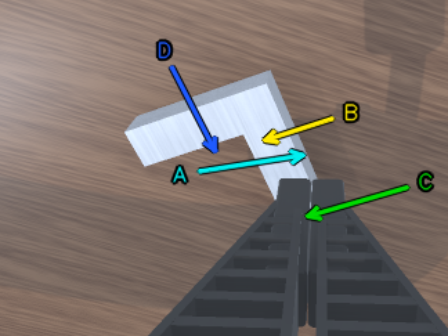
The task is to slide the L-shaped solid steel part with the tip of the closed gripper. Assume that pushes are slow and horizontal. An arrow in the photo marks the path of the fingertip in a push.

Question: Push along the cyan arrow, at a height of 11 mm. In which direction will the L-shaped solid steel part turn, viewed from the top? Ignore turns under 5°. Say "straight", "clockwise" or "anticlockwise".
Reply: anticlockwise
